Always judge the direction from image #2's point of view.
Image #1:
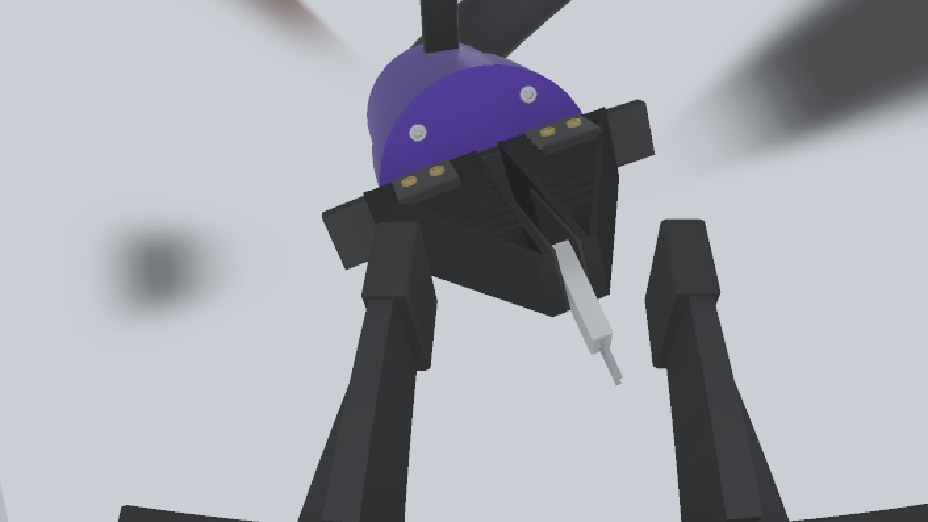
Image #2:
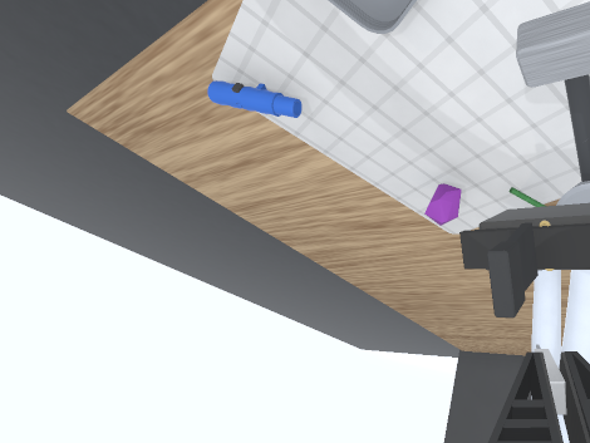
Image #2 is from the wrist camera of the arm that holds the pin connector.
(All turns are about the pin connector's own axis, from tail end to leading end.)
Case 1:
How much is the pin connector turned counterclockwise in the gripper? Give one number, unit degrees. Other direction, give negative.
0.1
